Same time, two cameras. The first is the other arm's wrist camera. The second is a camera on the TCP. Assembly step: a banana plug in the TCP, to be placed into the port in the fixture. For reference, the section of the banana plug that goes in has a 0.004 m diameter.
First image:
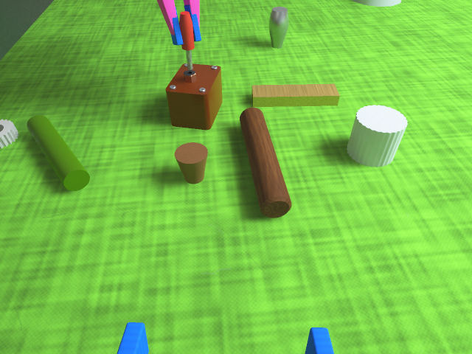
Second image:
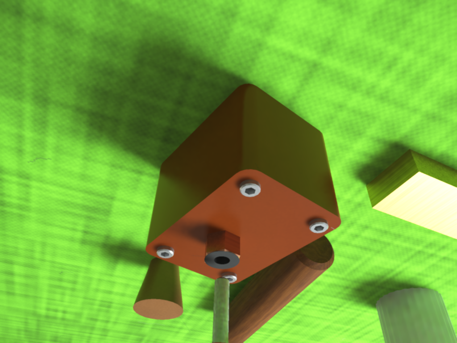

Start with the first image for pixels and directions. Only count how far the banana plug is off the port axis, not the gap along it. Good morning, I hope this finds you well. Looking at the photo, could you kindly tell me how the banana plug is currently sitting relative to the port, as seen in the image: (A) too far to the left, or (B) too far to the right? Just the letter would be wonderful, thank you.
B
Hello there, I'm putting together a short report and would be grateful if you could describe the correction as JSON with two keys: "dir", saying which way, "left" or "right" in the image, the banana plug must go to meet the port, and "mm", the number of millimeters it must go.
{"dir": "left", "mm": 1}
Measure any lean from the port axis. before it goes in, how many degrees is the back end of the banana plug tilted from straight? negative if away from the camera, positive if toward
+2°
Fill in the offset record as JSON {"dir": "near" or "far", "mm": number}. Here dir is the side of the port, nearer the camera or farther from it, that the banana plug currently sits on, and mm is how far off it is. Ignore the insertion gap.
{"dir": "near", "mm": 3}
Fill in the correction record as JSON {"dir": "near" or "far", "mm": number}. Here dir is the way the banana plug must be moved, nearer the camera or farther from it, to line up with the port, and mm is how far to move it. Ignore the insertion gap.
{"dir": "far", "mm": 3}
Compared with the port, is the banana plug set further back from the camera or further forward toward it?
Further forward
